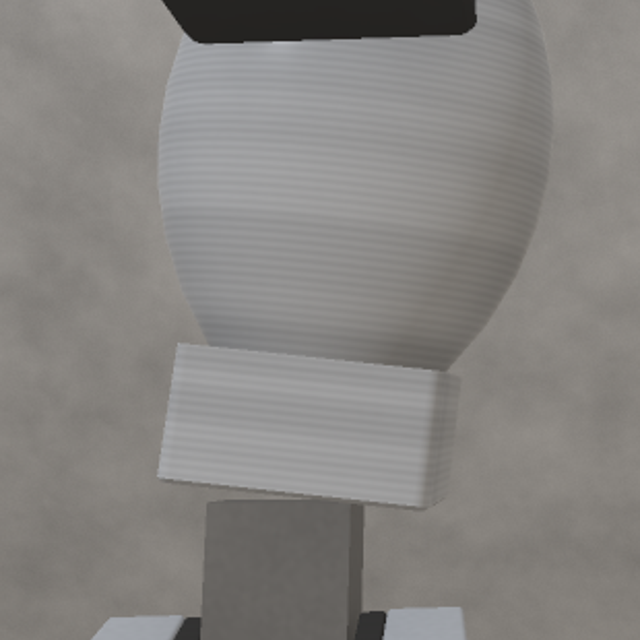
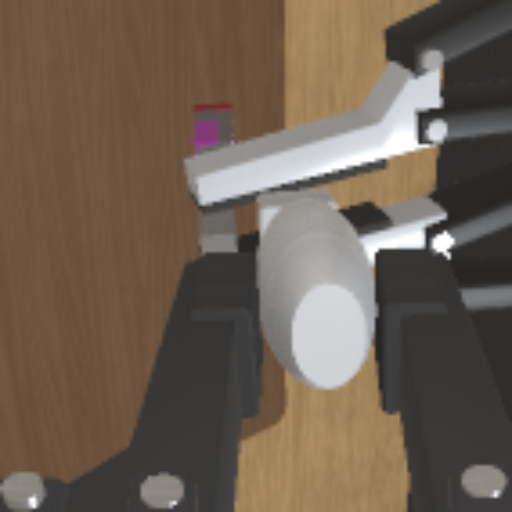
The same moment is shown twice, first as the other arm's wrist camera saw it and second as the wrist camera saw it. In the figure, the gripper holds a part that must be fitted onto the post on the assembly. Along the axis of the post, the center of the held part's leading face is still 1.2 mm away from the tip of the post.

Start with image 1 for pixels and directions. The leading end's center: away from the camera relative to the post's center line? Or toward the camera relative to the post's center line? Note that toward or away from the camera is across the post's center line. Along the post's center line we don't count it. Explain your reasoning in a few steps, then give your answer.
Image 1: leading end at [310, 491], post at [287, 500]
Image 2: leading end at [295, 236], post at [220, 261]
Let g be the gap along the axis, d the offset away from image 1's camera, and s the offset to the right in image 1
s ≈ 1.6 mm
In image 1 it looks 0.6 mm out along the axis: 1.0 g + 0.04 d = 0.6
In image 2 it looks 14.2 mm across the axis (right is positive): -0.97 d - 0.23 s = 14.2
Solving: g = 1.2 mm, d = -15.0 mm
Answer: toward
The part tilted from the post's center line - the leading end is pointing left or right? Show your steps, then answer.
Leading end at [310, 491]
30 mm back along its center line: [366, 75]
If it were straight, that would be at [323, 75]
The difference has a component of 41.8 px right
At about 13.73 px/mm, that's 41.8 / 13.73 = 3.0 mm
Its rear end leans asin(3.0 / 30) = 6° that way, so its leading end points left
Answer: left
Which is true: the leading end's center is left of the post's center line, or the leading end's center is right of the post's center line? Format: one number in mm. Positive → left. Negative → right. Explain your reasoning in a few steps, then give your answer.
Leading end at [310, 491], post at [287, 500]
Gap along the axis ≈ 1.2 mm
Pushed straight on, it lands at [309, 509]
Its miss has a component of 22.2 px right
Scale that way ≈ 13.59 px/mm
Offset = 22.2 / 13.59 = 1.6 mm
Answer: -1.6
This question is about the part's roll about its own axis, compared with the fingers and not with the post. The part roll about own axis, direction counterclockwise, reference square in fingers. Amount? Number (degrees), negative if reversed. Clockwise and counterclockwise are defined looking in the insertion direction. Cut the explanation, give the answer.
1
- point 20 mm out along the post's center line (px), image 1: [296, 253]
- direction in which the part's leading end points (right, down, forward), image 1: [-0.11, 0.98, -0.17]
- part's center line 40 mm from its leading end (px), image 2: [327, 330]
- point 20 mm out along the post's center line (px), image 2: [223, 316]
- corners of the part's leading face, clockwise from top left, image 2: [256, 193], [329, 187], [333, 278], [262, 284]
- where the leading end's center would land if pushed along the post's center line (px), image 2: [294, 233]
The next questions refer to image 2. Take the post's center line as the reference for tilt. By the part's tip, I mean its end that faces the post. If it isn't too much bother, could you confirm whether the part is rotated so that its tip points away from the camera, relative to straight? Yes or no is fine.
Yes
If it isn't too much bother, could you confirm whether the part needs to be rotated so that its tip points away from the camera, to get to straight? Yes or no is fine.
No
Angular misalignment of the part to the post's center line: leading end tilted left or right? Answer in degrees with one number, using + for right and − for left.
-2
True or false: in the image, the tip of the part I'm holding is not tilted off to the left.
False
